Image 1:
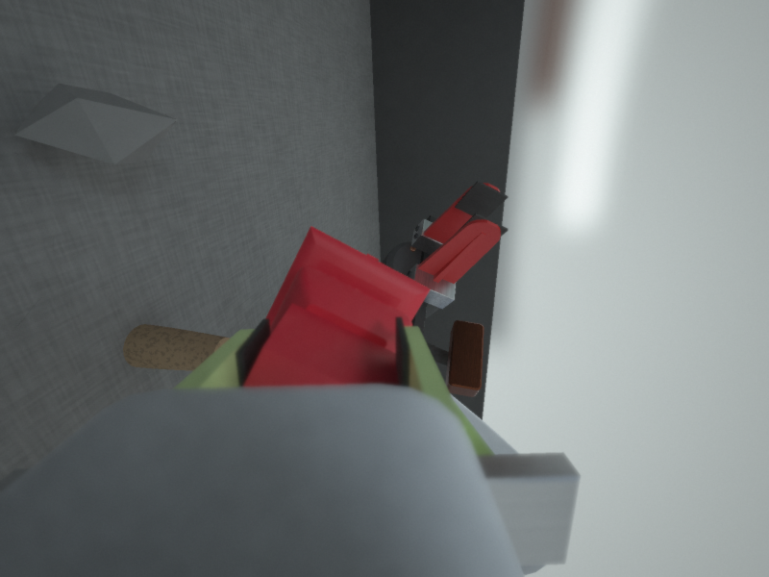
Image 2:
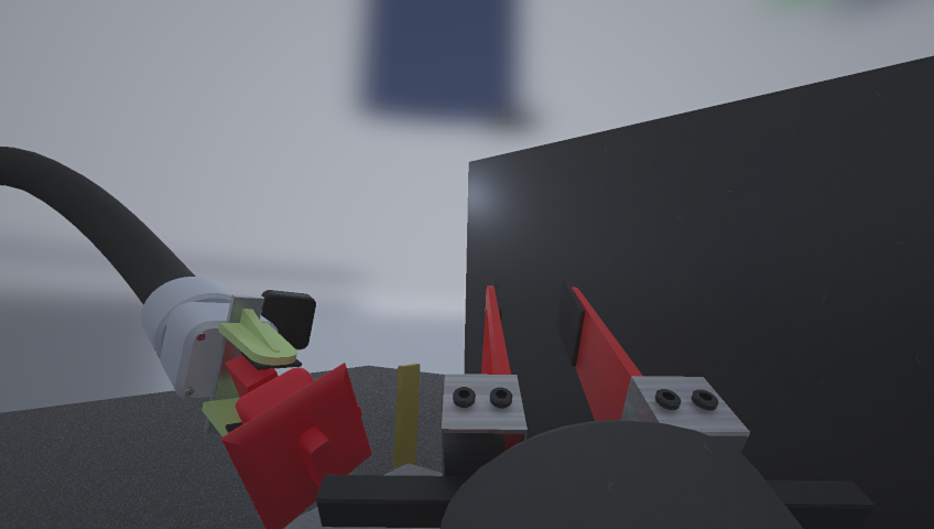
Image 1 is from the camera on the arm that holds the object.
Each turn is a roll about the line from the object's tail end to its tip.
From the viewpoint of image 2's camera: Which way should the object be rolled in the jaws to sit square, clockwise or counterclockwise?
Clockwise

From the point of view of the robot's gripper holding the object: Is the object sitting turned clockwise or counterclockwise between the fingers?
Clockwise

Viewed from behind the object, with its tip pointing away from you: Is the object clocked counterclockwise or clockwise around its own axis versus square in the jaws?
Clockwise

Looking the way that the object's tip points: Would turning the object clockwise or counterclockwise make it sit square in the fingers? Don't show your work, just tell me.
Counterclockwise
